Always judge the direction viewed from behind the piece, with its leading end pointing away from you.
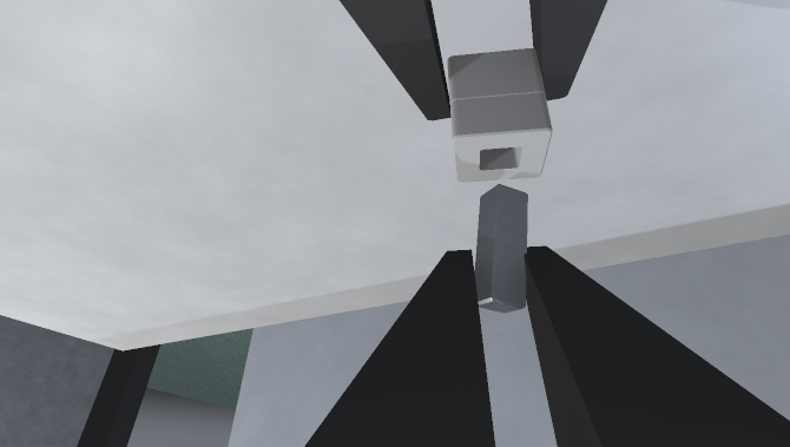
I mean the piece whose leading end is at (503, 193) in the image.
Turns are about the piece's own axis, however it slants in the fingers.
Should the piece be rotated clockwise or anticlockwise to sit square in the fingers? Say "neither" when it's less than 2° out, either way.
anticlockwise
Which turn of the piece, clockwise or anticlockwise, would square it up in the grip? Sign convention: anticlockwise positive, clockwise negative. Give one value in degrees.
+29.2
